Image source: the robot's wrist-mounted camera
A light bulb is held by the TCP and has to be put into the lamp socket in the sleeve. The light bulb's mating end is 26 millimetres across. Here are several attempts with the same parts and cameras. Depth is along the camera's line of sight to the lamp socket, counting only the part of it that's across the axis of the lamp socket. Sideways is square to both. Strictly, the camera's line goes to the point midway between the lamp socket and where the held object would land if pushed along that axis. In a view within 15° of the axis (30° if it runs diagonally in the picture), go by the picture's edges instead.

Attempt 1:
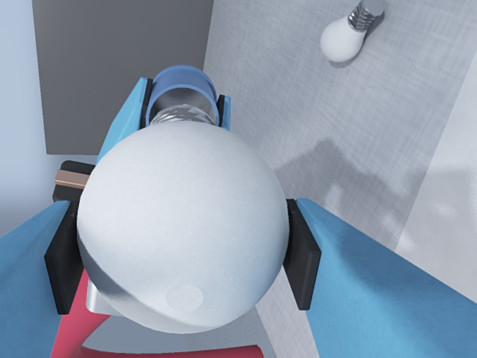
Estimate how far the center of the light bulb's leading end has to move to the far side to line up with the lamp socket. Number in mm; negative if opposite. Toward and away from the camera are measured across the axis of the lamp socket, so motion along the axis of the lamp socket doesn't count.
0.0
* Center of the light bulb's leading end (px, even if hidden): x=182, y=138

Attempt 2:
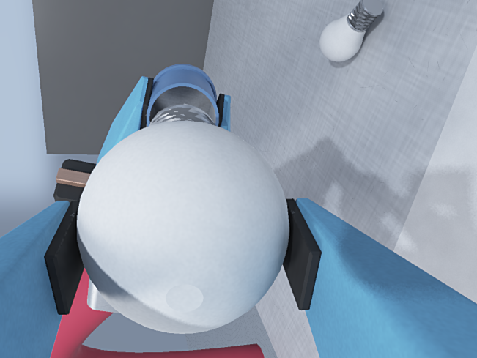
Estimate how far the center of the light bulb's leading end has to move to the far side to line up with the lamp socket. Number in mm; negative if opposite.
0.2
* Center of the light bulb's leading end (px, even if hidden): x=182, y=138

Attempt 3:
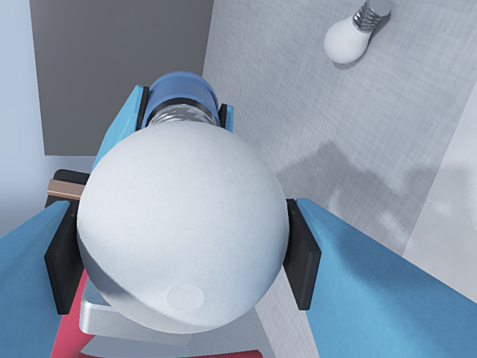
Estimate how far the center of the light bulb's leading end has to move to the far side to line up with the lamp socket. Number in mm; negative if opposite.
0.0
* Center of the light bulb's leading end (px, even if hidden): x=181, y=138

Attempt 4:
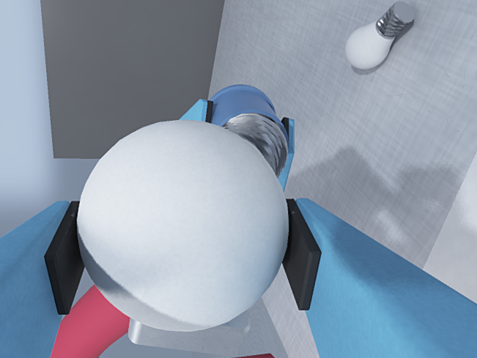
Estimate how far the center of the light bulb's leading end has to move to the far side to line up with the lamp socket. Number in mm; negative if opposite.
2.5
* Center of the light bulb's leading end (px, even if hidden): x=251, y=149

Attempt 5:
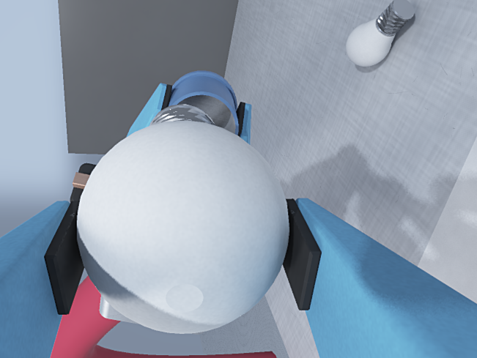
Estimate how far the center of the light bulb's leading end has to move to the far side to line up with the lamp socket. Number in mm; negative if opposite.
1.0
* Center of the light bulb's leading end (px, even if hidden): x=182, y=138

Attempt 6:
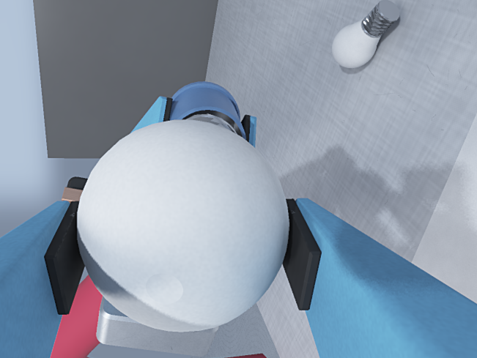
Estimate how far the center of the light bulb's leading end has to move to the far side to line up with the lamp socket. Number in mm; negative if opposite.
-0.2
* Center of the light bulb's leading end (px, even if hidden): x=205, y=148

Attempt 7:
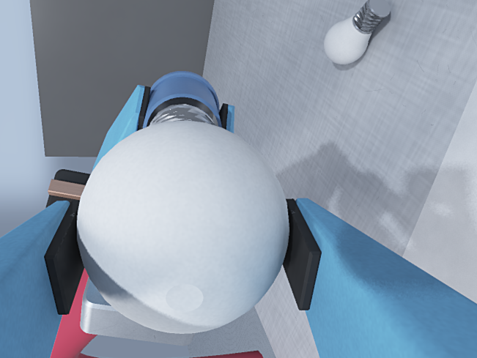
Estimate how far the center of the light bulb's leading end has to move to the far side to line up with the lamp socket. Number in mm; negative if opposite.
0.0
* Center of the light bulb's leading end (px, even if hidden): x=182, y=138

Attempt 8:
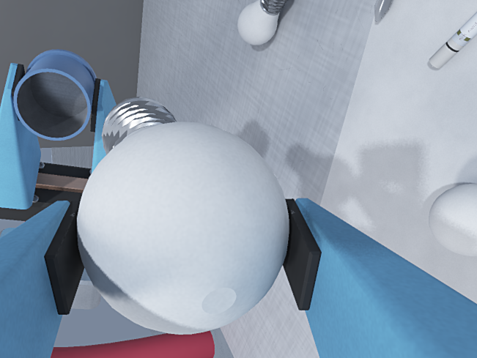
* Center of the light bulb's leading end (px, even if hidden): x=139, y=132
